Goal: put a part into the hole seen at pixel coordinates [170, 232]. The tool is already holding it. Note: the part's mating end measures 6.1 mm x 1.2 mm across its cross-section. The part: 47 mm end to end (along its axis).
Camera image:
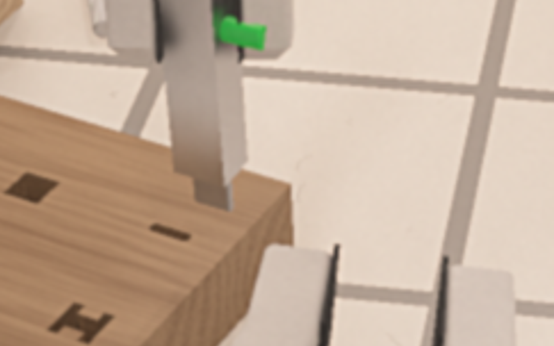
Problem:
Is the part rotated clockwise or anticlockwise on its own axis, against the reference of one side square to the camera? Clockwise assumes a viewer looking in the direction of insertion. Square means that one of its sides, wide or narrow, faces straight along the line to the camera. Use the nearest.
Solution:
clockwise
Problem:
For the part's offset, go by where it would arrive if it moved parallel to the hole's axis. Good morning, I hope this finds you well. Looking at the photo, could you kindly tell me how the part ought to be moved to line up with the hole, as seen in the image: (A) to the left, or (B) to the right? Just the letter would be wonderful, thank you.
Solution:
A
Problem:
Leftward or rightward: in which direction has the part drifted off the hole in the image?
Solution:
Rightward
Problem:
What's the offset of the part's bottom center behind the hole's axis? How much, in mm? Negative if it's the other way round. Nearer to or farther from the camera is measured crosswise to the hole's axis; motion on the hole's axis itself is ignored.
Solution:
-6.5
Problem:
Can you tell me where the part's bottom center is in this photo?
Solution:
(214, 204)
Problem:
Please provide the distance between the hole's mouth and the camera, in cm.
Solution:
28.4 cm
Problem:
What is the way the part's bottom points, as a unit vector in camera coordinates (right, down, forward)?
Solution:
[0.00, 0.75, 0.66]
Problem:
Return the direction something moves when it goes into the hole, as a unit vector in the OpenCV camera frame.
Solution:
[0.00, 0.75, 0.66]
